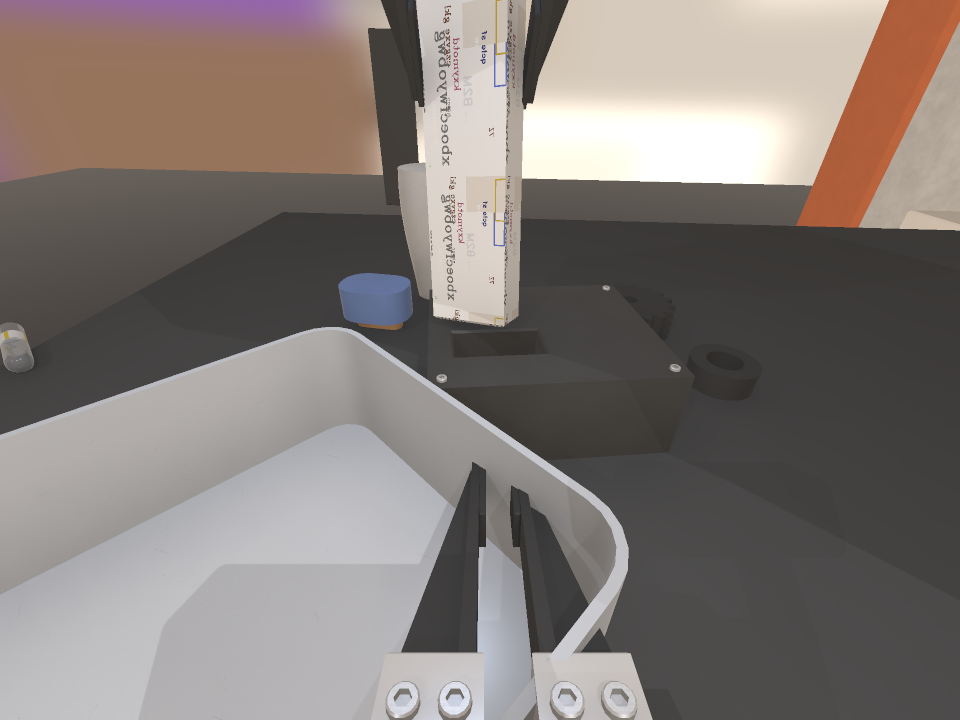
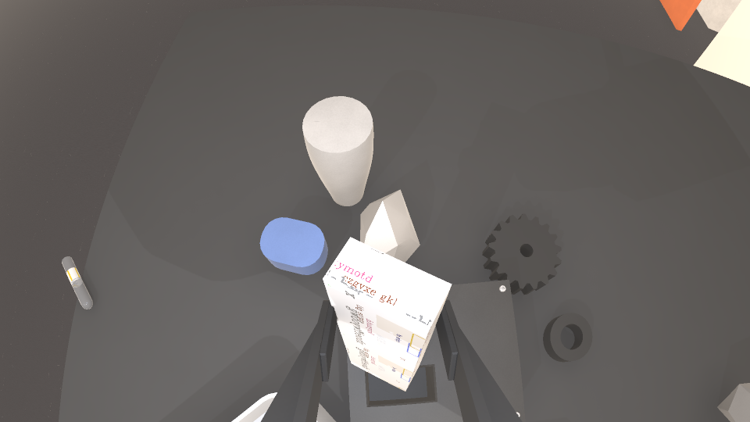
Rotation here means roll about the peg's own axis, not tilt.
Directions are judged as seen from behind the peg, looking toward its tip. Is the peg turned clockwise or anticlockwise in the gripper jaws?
clockwise
